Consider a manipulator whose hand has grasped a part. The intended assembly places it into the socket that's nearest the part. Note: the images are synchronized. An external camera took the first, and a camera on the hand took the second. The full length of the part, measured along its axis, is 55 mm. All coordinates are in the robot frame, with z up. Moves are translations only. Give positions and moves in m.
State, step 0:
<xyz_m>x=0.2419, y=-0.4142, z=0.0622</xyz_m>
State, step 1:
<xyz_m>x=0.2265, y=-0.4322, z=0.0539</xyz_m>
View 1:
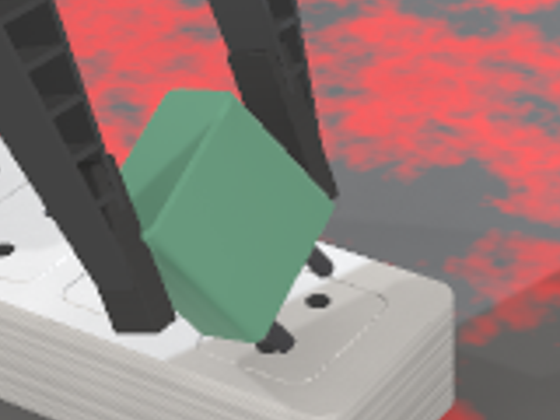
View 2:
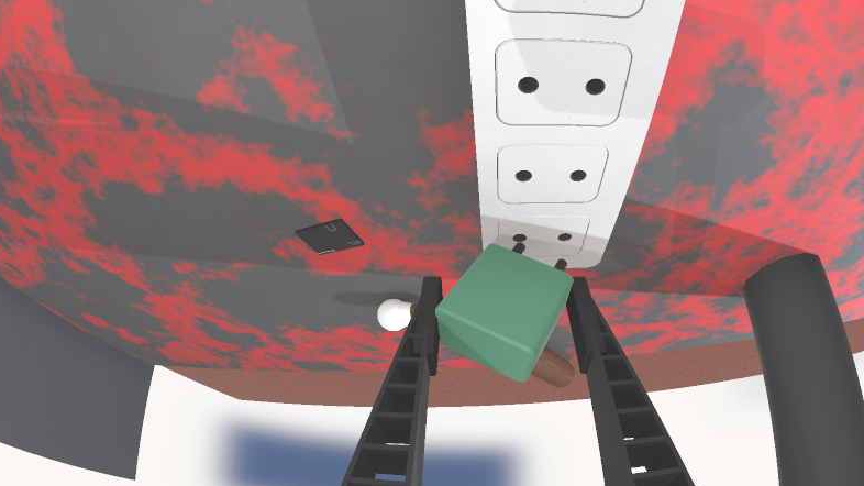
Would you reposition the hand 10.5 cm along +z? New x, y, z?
x=0.2265, y=-0.4322, z=0.1589
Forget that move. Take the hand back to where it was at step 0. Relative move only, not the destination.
x=0.0154, y=0.0180, z=0.0083
